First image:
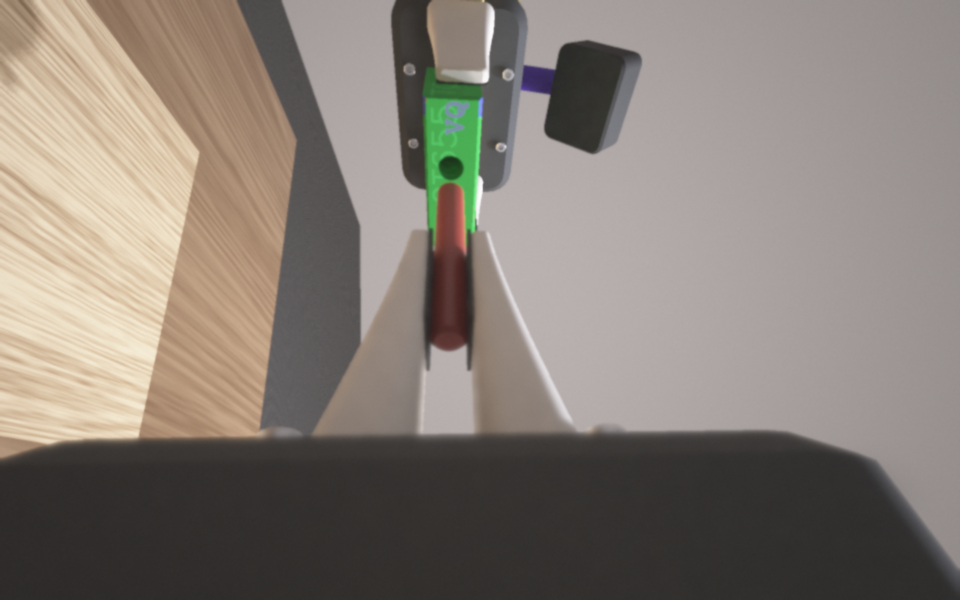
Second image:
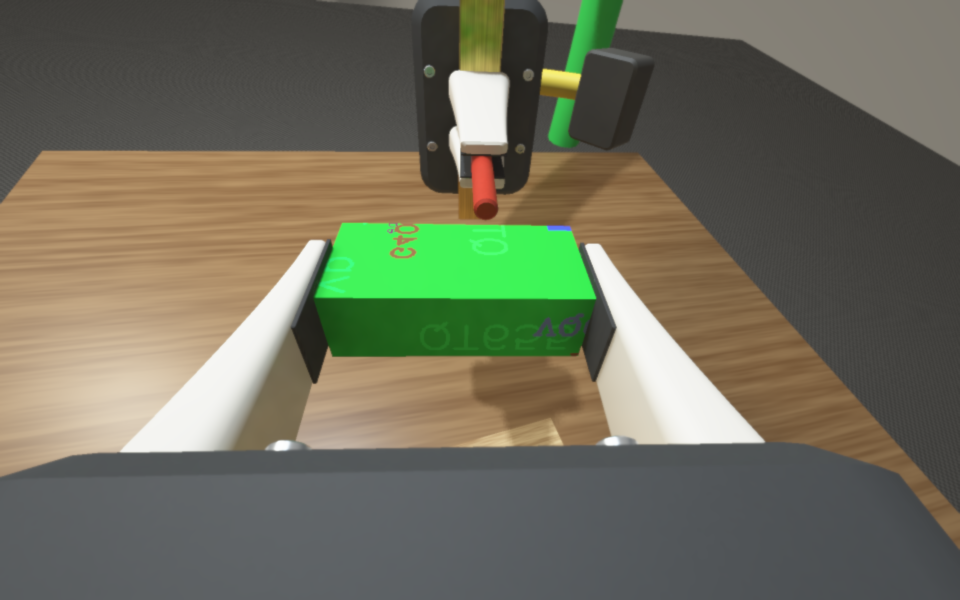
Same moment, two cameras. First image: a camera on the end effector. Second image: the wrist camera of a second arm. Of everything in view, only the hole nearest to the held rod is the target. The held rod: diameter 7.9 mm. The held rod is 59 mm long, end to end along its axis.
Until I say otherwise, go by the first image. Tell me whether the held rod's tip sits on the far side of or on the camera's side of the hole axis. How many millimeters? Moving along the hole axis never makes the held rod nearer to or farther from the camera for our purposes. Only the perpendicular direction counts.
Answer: 3.5 mm to the camera's side
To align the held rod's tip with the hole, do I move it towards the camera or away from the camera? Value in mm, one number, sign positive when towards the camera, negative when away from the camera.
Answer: -3.5
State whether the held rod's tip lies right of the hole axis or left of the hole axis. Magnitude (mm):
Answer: 0.0 mm
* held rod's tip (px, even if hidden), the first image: (450, 192)
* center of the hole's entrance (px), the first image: (450, 168)
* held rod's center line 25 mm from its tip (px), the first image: (449, 241)
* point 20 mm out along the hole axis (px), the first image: (450, 197)
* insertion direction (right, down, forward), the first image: [-0.05, -0.70, 0.71]
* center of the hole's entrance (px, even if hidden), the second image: (477, 253)
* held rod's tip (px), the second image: (486, 210)
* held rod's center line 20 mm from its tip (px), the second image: (483, 181)
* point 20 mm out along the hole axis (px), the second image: (475, 215)
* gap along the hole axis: 23.0 mm
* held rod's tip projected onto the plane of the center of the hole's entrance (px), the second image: (490, 253)
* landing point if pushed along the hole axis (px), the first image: (450, 158)
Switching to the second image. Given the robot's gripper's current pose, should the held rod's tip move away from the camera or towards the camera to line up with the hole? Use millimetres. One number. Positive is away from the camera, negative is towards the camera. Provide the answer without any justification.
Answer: -0.4
